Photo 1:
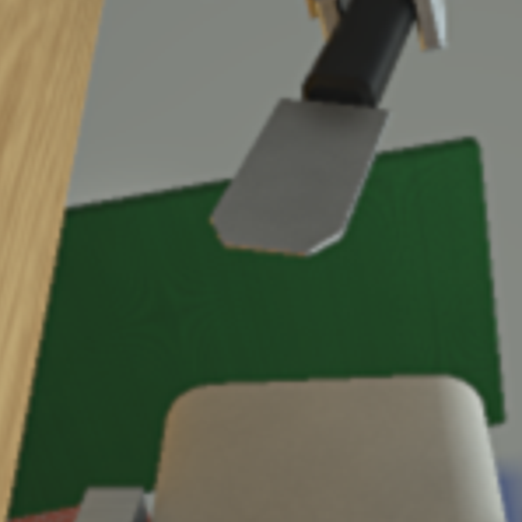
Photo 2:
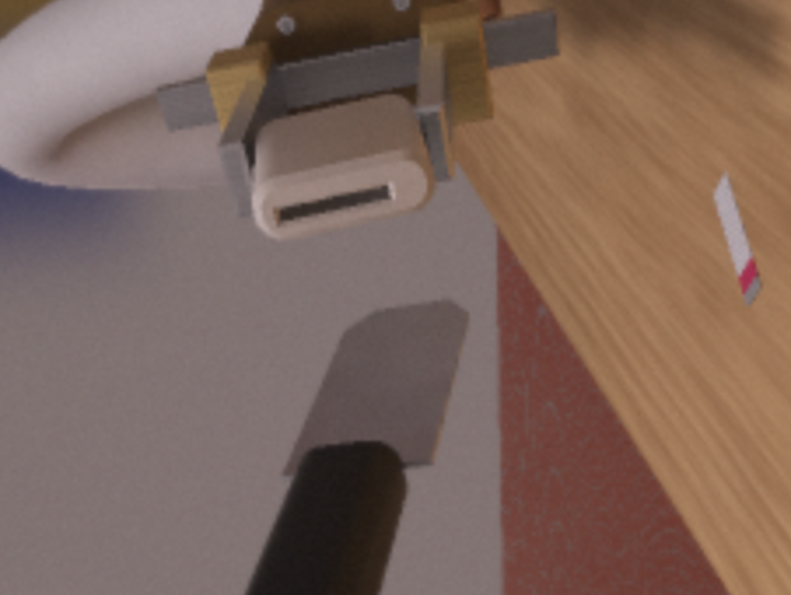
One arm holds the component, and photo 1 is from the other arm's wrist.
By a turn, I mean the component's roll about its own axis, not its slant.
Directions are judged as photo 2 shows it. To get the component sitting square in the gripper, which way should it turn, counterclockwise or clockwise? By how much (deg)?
Clockwise, 14 deg
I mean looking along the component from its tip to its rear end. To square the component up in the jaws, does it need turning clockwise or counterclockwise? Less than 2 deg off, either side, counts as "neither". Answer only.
Counterclockwise
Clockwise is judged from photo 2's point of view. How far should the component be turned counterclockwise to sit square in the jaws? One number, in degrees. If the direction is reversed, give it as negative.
-14
